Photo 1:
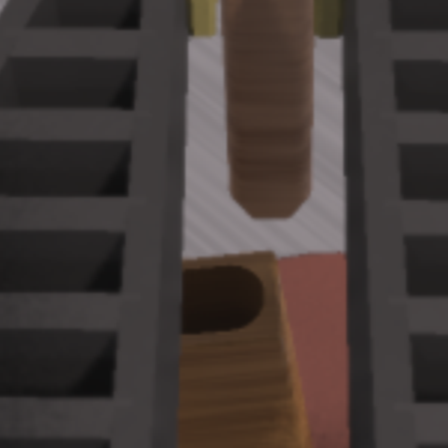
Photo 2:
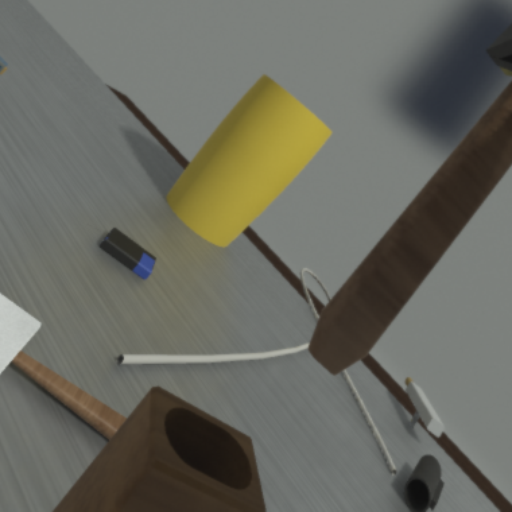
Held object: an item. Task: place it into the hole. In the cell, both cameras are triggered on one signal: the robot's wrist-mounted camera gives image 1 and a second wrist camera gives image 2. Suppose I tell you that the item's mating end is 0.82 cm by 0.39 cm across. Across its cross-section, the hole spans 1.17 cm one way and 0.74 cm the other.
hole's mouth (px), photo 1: [209, 299]
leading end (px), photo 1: [270, 209]
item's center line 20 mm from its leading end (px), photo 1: [268, 95]
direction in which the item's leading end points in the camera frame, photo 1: [0.03, 0.68, 0.74]
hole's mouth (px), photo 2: [209, 446]
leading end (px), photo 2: [321, 361]
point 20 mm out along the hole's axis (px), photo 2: [333, 279]
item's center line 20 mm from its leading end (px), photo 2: [425, 230]
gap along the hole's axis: 11.2 mm
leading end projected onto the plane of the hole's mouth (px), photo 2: [258, 450]
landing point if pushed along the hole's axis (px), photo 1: [280, 262]
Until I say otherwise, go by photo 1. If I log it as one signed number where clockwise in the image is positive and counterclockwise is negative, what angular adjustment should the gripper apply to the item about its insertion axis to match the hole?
-4°
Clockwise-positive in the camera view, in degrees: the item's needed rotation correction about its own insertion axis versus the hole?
-4°
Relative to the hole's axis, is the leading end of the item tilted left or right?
left
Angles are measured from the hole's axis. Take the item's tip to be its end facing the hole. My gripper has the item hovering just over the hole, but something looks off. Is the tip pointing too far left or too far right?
Too far left.
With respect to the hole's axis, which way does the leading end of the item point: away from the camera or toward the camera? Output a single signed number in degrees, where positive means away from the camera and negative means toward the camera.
-1
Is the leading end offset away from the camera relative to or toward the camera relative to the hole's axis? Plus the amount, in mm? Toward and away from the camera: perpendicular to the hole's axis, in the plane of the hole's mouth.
away, 2.3 mm
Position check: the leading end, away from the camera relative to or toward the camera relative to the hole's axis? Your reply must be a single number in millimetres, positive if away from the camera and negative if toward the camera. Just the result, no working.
2.3
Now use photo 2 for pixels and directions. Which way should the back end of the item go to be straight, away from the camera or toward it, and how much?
Toward the camera, 4 degrees.
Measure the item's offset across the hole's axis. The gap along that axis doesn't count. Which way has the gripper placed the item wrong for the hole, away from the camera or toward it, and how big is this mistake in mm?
Away from the camera, 7.2 mm.
